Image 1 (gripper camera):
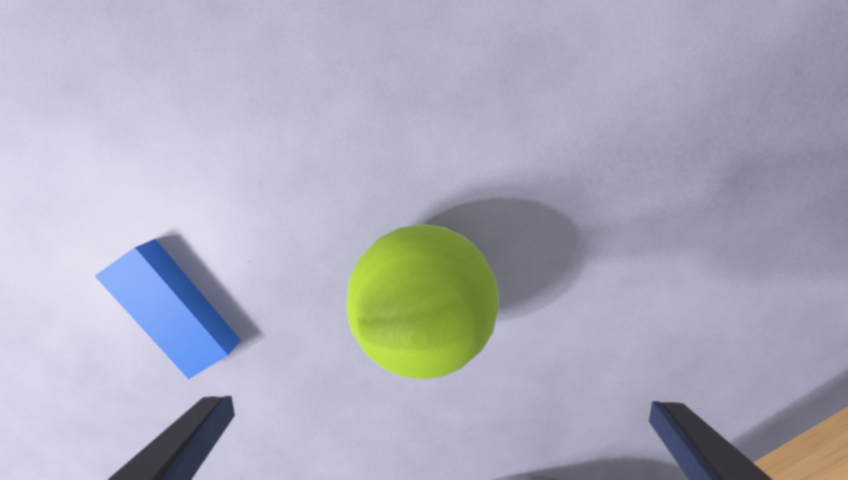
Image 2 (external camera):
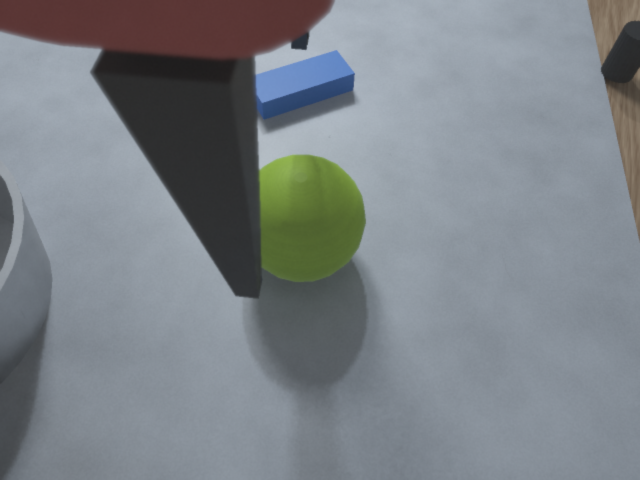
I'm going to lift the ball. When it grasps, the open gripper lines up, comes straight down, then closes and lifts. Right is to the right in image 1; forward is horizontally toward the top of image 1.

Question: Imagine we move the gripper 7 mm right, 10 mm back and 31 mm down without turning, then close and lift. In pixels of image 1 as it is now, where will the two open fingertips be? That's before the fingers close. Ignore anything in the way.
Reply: (304, 367) and (618, 370)

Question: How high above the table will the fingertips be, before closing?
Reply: 43 mm

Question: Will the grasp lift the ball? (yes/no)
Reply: no

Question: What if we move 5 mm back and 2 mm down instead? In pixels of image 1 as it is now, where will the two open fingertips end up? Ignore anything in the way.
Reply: (239, 417) and (642, 423)

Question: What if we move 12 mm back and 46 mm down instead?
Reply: (298, 347) and (580, 350)

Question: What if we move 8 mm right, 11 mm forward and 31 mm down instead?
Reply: (303, 309) and (632, 311)

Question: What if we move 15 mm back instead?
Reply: (241, 452) and (640, 459)

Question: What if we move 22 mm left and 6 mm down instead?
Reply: (163, 388) and (551, 393)
